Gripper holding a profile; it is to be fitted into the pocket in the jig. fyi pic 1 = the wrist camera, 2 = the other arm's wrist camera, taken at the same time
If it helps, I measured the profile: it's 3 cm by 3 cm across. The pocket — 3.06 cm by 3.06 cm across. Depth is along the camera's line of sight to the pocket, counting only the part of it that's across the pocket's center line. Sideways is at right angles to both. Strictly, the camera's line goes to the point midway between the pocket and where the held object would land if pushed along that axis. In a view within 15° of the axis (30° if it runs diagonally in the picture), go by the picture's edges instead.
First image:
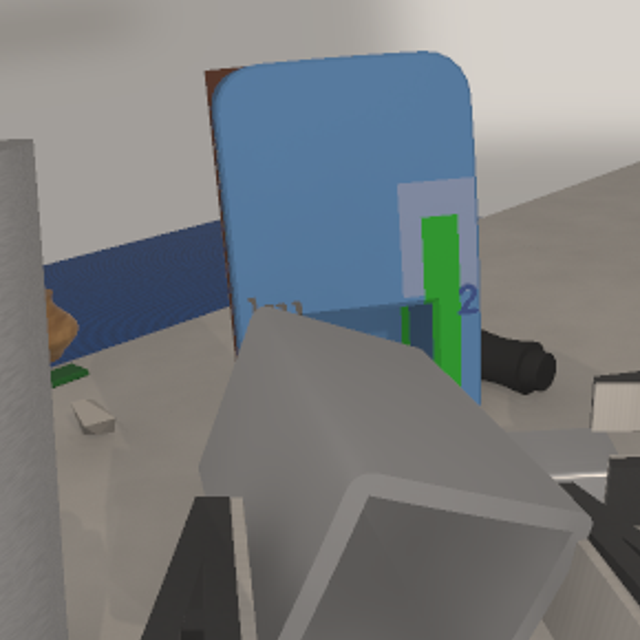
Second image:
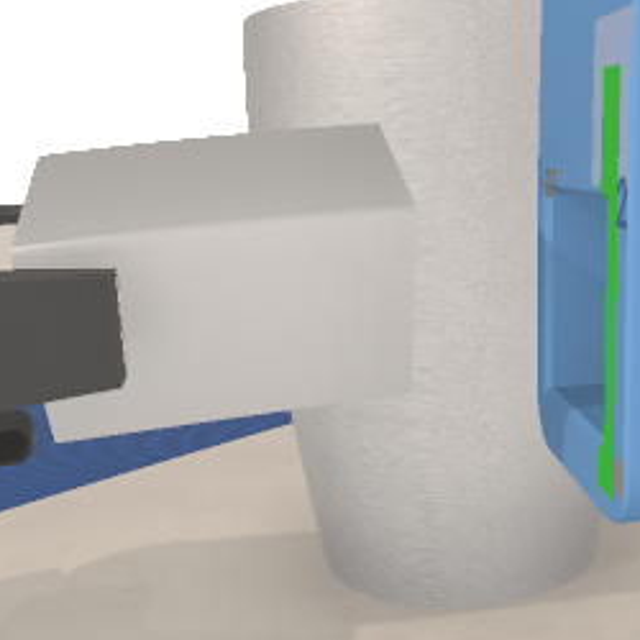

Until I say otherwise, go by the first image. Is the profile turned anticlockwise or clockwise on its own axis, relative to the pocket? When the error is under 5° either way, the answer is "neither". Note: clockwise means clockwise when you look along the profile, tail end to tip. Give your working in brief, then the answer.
Across its tip, its midline runs from [281, 494] to [347, 328]
Matched to the pocket, that would run from [318, 495] to [307, 326]
So it's rolled about 24° clockwise
Final answer: Clockwise

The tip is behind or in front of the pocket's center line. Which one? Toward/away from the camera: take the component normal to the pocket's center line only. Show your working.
The first image: tip at [313, 414], pocket at [358, 390]
The second image: tip at [391, 254], pocket at [571, 306]
Let g be the gap along the axis, d the offset away from the first image's camera, and s the offset to the right in the first image
s ≈ -8.7 mm
In the first image it looks 0.2 mm out along the axis: 0.41 g + 0.91 d + 0.06 s = 0.2
In the second image it looks 25.7 mm out along the axis: 0.97 g - 0.04 d - 0.25 s = 25.7
Solving: g = 23.8 mm, d = -9.9 mm
Final answer: In front

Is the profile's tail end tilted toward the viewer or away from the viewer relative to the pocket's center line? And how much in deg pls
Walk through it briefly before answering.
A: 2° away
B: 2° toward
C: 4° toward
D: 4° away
If it were straight, the profile would be seen about 25° from end-on
It's seen about 29° from end-on
Its tail end leans 29 - 25 = 4° away from the viewer, so its tip points toward the viewer
Final answer: D

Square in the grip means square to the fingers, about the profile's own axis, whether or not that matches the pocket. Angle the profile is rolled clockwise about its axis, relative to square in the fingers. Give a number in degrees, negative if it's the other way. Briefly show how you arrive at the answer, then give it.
Across its tip, its midline runs from [281, 494] to [347, 328]
Square in the fingers, that would run from [308, 496] to [318, 325]
So it's rolled about 18° clockwise
Final answer: +18

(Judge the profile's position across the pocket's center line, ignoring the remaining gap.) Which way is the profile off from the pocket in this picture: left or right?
left

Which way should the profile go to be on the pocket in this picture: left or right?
right

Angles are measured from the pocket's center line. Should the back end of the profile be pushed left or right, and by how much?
Left, 5°

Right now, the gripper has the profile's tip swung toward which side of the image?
Left
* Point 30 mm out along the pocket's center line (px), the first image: [393, 461]
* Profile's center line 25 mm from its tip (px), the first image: [359, 494]
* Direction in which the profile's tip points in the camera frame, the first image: [-0.11, -0.28, 0.95]
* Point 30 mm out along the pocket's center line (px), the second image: [354, 316]
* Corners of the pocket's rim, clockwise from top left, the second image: [546, 192], [604, 202], [601, 443], [545, 387]
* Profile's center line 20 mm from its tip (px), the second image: [254, 268]
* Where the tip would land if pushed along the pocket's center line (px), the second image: [551, 249]
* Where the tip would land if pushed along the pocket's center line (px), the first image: [296, 363]
